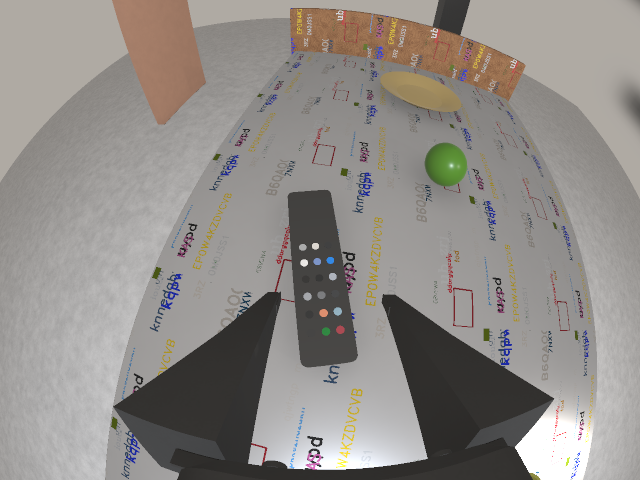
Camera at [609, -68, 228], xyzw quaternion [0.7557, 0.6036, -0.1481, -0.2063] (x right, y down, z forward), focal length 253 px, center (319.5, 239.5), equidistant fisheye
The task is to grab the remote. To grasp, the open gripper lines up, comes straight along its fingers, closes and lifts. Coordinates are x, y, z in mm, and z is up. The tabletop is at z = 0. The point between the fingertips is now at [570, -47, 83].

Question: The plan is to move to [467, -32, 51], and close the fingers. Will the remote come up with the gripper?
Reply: No

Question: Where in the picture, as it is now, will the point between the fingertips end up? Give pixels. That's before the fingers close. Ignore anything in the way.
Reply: [317, 195]

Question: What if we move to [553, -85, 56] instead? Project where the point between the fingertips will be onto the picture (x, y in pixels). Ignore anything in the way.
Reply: [272, 297]

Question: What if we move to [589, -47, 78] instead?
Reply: [340, 329]

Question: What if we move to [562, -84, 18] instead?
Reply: [281, 319]

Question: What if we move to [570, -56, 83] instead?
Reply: [318, 301]
